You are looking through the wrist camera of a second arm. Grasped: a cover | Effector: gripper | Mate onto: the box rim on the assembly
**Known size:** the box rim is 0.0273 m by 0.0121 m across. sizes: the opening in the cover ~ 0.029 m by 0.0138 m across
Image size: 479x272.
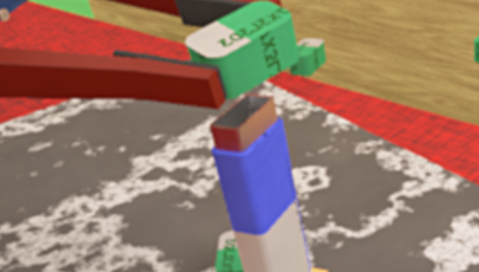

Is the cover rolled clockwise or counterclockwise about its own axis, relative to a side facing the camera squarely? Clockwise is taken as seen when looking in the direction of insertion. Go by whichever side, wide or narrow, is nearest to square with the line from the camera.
counterclockwise

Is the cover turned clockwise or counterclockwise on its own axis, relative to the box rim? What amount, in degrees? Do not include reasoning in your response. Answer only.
clockwise, 24.0 degrees

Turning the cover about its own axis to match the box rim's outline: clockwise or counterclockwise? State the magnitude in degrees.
counterclockwise, 24.0 degrees

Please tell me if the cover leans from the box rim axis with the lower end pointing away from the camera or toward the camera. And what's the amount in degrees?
away, 10.0 degrees

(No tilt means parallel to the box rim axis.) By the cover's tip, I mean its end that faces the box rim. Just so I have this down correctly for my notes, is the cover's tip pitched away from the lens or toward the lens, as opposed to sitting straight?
Away

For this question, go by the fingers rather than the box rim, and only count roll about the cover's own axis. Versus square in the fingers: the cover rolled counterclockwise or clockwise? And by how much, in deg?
clockwise, 24.0 degrees

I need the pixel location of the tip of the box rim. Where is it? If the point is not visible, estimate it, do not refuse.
[242, 110]

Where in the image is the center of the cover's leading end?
[250, 70]

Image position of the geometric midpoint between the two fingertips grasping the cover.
[250, 51]

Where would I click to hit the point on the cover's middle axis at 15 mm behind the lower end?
[239, 29]

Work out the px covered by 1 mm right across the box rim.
2.9

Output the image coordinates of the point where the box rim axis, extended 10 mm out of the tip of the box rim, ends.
[236, 83]

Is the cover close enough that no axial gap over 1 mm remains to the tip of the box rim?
no

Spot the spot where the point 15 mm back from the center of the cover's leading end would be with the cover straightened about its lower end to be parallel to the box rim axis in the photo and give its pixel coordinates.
[240, 25]

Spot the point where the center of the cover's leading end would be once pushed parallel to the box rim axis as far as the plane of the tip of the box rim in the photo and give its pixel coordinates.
[258, 111]

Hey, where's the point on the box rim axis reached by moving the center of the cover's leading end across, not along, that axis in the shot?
[233, 70]
